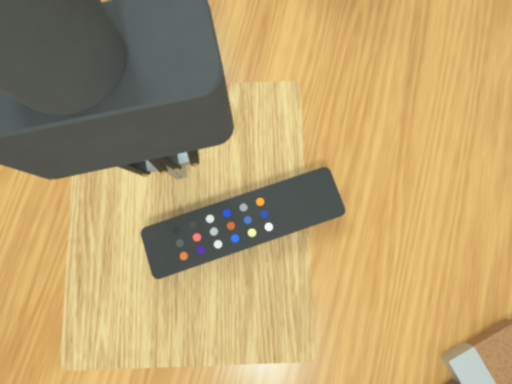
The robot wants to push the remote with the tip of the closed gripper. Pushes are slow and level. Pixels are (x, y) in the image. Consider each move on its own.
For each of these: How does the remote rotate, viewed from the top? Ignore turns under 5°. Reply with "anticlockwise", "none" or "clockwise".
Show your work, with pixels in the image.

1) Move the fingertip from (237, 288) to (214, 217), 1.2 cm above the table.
Center of mass: (243, 222)
Looking along the push, its line passes 2.4 cm left of the center of mass.
Pushing on the left turns it clockwise.
Answer: clockwise

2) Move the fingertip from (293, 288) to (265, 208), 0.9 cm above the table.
Center of mass: (243, 222)
Looking along the push, its line passes 2.4 cm right of the center of mass.
Pushing on the right turns it counterclockwise.
Answer: anticlockwise

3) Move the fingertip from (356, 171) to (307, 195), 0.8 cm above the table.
Center of mass: (243, 222)
Looking along the push, its line passes 0.3 cm left of the center of mass.
That leaves almost no lever to turn it.
Answer: none

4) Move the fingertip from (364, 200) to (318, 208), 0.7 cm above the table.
Center of mass: (243, 222)
Looking along the push, its line passes 0.1 cm right of the center of mass.
That leaves almost no lever to turn it.
Answer: none

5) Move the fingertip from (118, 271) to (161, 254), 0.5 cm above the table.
Center of mass: (243, 222)
The line of the push goes through the center of mass.
That leaves almost no lever to turn it.
Answer: none
